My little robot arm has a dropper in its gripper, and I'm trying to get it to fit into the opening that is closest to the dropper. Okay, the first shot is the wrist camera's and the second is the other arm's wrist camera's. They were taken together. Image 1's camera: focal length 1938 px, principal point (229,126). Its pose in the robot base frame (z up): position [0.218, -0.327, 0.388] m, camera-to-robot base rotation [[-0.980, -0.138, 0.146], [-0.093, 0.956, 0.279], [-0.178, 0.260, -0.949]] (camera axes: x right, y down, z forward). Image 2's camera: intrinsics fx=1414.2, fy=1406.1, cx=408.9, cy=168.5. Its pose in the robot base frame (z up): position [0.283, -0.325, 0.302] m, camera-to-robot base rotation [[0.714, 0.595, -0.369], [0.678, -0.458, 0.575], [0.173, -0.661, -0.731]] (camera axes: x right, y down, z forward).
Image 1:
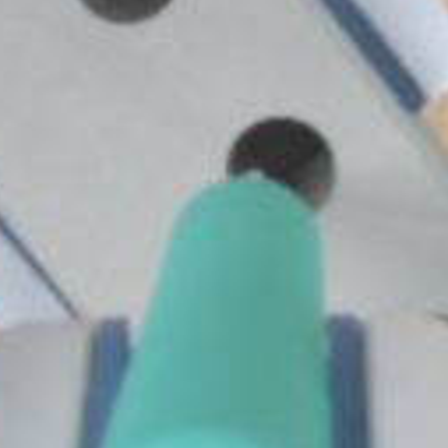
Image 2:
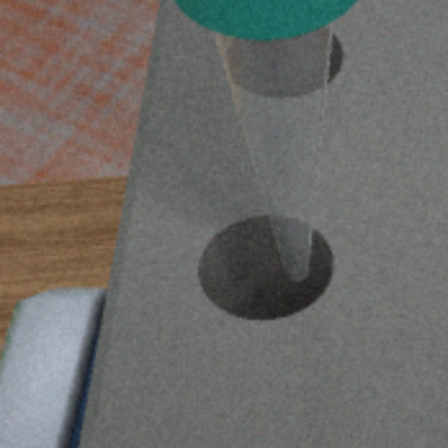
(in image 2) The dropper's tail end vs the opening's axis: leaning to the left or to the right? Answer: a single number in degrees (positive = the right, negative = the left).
0
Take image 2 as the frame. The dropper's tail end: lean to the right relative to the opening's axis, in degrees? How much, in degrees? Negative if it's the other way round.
0
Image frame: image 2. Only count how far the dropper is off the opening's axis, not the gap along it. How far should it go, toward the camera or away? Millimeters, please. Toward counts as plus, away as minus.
-1.2 mm
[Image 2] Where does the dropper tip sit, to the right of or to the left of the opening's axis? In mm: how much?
2.3 mm right
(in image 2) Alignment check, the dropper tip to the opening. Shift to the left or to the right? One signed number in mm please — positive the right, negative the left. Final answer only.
-2.3
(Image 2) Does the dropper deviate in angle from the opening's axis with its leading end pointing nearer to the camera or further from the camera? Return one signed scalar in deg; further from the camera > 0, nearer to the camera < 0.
0
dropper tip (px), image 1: (255,179)
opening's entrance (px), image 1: (281,171)
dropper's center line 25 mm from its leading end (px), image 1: (247,238)
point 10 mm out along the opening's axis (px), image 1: (279,191)
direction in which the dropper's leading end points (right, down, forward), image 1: [0.04, -0.16, 0.99]
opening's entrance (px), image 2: (266,266)
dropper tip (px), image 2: (297,273)
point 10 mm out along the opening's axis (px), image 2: (256,181)
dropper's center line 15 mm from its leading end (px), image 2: (284,140)
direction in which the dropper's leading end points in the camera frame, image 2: [0.00, 0.67, 0.74]
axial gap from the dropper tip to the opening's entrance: 0.1 mm
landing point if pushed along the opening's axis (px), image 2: (297,274)
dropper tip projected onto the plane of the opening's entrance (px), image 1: (255,179)
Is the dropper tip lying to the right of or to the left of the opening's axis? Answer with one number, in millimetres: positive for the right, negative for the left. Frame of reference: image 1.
-2.4
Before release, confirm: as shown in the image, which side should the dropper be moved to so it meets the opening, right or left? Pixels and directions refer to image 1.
Right
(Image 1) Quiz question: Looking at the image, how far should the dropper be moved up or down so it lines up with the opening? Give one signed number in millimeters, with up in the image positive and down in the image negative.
+0.9 mm
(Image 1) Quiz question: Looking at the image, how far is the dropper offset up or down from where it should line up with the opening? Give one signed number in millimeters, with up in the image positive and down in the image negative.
-0.9 mm
